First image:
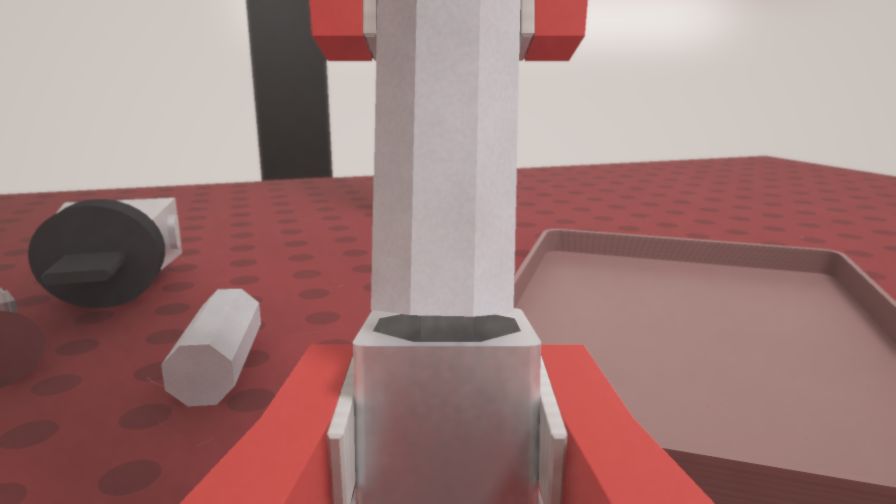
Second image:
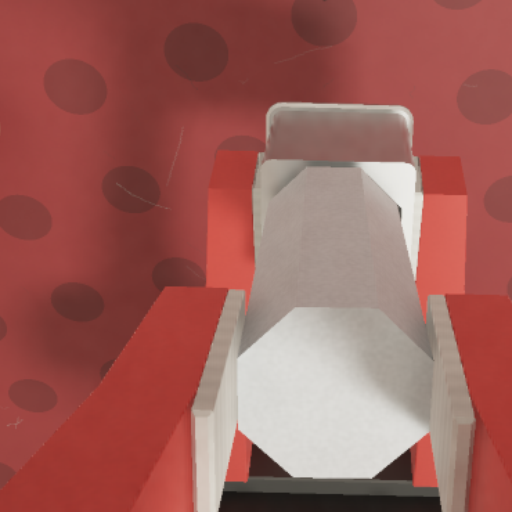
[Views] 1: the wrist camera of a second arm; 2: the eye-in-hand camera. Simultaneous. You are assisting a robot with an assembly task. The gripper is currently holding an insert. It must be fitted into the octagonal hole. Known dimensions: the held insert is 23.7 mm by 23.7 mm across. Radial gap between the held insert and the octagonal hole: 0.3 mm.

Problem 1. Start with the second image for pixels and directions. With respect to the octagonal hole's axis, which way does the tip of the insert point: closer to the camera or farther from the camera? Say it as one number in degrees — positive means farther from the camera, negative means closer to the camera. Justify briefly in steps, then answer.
If it were straight, the insert would be seen about 27° from end-on
It's seen about 21° from end-on
Its tail end leans 27 - 21 = 6° closer to the camera, so its tip points farther from the camera
So: 6
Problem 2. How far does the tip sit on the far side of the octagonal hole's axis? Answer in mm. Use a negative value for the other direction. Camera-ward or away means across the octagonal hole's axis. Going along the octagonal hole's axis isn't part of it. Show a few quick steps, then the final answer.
The second image: tip at (332, 227), octagonal hole at (336, 230)
The first image: tip at (442, 308), octagonal hole at (447, 324)
Let g be the gap along the axis, d the offset away from the second image's camera, and s the offset to the right in the second image
s ≈ -0.8 mm
In the second image it looks -0.5 mm out along the axis: 0.46 g + 0.89 d + 0.01 s = -0.5
In the first image it looks 2.7 mm out along the axis: 0.98 g - 0.22 d = 2.7
Solving: g = 2.4 mm, d = -1.8 mm
So: -1.8
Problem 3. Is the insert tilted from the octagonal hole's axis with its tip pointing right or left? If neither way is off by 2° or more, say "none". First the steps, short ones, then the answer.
Tip at (332, 227)
50 mm back along its center line: (334, 366)
If it were straight, that would be at (325, 399)
The difference has a component of 7.9 px right
At about 7.63 px/mm, that's 7.9 / 7.63 = 1.0 mm
Its tail end leans asin(1.0 / 50) = 1° that way, so its tip points left
So: none
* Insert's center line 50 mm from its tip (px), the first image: (448, 20)
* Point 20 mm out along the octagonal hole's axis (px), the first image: (447, 207)
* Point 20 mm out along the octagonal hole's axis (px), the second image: (335, 285)
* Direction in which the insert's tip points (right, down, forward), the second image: [-0.02, -0.30, 0.96]
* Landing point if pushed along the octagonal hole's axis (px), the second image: (332, 222)
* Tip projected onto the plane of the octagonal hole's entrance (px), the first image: (442, 322)
